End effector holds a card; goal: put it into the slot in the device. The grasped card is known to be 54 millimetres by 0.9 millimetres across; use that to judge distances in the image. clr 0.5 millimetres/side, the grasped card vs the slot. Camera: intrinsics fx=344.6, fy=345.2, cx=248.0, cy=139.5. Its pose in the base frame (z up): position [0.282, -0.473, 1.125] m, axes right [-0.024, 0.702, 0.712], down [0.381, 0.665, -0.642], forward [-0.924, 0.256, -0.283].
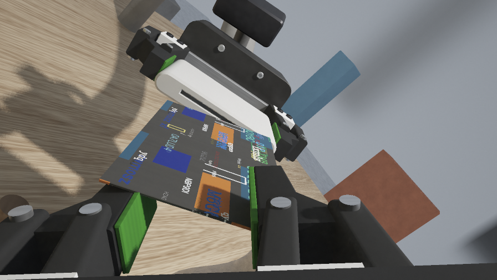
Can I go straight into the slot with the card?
No. Twist the card 13° clockwise, as seen from its back end. Move the card 3.5 mm right and 2.6 mm away from the camera. Then guide it straight in.

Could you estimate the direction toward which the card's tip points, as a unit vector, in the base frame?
[-1.00, 0.00, -0.06]

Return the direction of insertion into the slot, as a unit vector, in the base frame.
[-1.00, 0.00, -0.06]

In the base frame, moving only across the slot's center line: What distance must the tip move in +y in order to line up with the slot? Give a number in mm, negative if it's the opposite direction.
4.3

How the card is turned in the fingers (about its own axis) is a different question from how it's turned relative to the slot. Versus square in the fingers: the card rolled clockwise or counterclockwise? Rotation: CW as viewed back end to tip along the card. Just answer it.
clockwise

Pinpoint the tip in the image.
(219, 119)

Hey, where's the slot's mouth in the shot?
(226, 121)

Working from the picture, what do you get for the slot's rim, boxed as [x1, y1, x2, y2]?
[180, 90, 269, 149]

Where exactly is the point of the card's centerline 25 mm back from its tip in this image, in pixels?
(216, 136)

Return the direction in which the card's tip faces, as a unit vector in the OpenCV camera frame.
[-0.02, -0.34, 0.94]

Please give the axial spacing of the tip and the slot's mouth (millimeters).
8.3

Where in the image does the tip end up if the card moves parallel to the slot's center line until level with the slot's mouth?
(220, 115)
